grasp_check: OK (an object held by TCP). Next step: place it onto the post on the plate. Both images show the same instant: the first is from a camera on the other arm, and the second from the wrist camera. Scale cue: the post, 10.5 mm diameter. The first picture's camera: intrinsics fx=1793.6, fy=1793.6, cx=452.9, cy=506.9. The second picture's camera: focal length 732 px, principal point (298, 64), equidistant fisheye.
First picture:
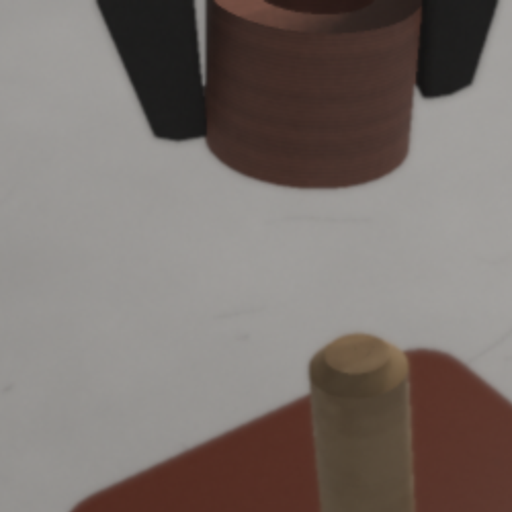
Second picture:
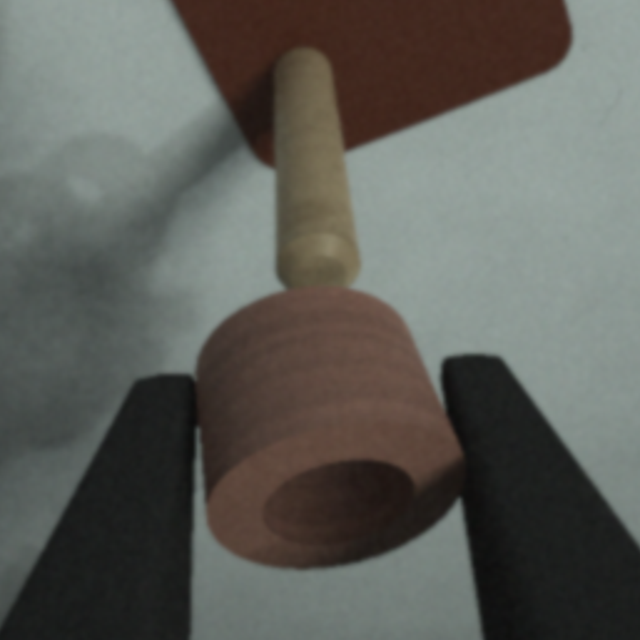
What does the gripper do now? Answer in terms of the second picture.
Tilt the object's rear end 8° left and 3° farther from the camera, pivoting on its leading end. Move the object 2.0 mm right and 7.4 mm farther from the camera. Then slide it straight on.
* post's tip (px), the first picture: (357, 353)
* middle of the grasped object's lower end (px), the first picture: (307, 142)
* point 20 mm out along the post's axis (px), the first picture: (345, 188)
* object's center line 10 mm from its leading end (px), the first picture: (311, 46)
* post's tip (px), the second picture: (318, 277)
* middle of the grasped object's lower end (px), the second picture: (305, 368)
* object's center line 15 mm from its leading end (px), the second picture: (338, 499)
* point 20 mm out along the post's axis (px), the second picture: (329, 407)
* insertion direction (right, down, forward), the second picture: [-0.03, -0.42, 0.91]
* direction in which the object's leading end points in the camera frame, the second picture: [-0.16, -0.36, 0.92]
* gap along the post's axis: 21.1 mm
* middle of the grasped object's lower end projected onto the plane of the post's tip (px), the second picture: (298, 229)
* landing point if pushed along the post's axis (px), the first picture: (321, 315)
